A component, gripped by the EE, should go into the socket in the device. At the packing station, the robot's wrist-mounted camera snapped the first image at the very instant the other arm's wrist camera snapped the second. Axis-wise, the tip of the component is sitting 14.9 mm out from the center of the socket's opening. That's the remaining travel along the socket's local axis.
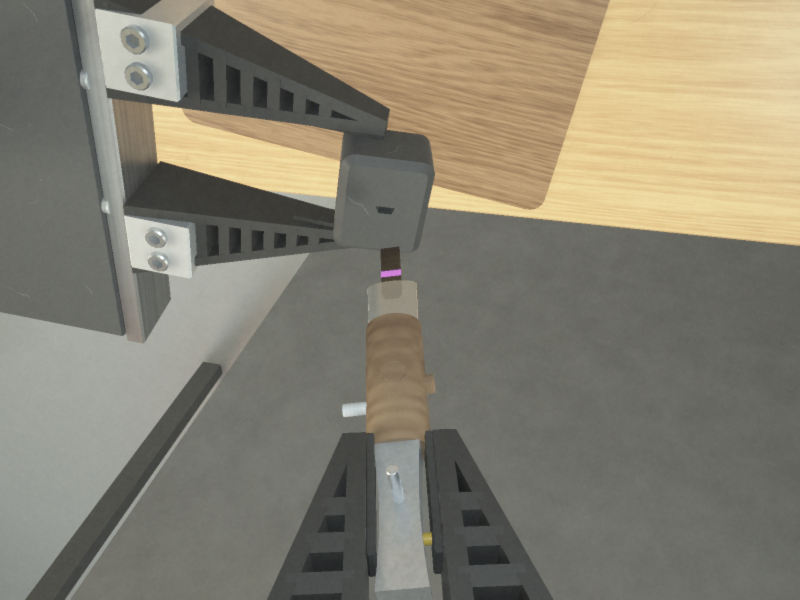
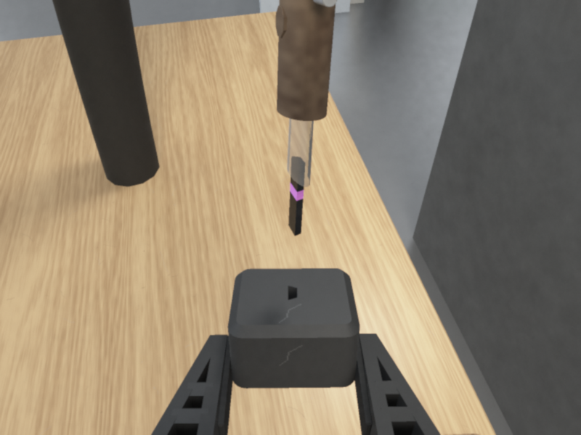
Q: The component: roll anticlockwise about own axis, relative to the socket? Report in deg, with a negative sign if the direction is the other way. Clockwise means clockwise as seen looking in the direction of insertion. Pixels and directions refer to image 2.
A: 16
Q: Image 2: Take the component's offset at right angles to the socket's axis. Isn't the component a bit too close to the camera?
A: No
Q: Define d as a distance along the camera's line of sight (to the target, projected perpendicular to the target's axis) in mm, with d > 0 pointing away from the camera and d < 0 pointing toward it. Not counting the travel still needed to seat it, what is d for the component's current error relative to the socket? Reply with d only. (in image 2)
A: 1.0
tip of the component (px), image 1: (390, 250)
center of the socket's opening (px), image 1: (385, 210)
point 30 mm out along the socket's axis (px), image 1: (388, 291)
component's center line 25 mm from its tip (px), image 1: (393, 330)
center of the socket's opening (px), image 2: (292, 292)
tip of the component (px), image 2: (295, 230)
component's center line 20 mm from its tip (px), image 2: (300, 134)
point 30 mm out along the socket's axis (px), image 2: (292, 162)
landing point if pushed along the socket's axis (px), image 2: (294, 289)
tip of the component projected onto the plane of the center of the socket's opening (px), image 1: (388, 212)
